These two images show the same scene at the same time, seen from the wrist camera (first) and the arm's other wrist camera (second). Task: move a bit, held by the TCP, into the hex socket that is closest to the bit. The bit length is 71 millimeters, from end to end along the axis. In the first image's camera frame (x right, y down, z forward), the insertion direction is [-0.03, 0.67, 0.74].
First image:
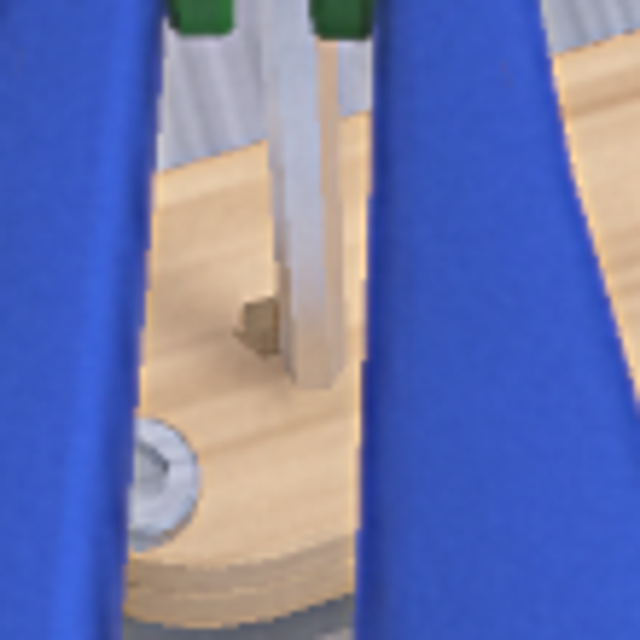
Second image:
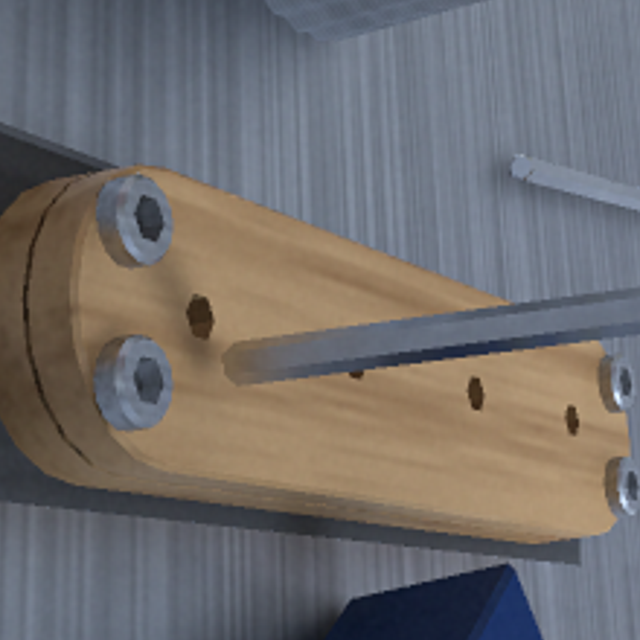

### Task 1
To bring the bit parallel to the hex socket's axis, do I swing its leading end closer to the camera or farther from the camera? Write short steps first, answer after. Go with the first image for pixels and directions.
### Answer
If it were straight, the bit would be seen about 28° from end-on
It's seen about 23° from end-on
Its tail end leans 28 - 23 = 5° closer to the camera, so its leading end points farther from the camera
=> closer
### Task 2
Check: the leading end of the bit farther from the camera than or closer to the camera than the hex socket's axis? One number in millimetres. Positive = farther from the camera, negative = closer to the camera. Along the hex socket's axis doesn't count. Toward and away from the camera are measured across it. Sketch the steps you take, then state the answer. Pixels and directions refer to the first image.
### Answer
The first image: leading end at (314,364), hex socket at (269,326)
The second image: leading end at (233,364), hex socket at (200,316)
Let g be the gap along the axis, d the offset away from the first image's camera, and s the offset to the right in the first image
s ≈ 2.5 mm
In the first image it looks -1.7 mm out along the axis: 0.47 g + 0.88 d - 0.01 s = -1.7
In the second image it looks 1.8 mm out along the axis: 0.85 g + 0.33 d + 0.41 s = 1.8
Solving: g = 2.1 mm, d = -3.0 mm
=> -3.0
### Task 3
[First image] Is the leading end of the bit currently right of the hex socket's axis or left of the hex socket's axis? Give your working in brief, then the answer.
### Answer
Leading end at (314,364), hex socket at (269,326)
Gap along the axis ≈ 2.1 mm
Pushed straight in, it lands at (312,384)
Its miss has a component of 47.5 px right
Scale that way ≈ 19.26 px/mm
Offset = 47.5 / 19.26 = 2.5 mm
=> right
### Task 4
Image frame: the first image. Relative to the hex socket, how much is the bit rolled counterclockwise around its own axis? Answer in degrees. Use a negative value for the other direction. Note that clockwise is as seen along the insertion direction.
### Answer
-23
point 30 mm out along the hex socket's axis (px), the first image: (290,10)
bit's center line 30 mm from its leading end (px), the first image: (301,88)
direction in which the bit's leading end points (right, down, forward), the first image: [0.03, 0.62, 0.79]
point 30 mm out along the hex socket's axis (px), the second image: (573,254)
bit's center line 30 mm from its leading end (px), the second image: (595,316)
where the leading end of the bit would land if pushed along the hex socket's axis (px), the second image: (208,368)
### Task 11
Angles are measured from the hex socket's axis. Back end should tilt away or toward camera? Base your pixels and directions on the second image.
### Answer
away
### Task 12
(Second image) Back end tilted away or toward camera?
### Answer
toward
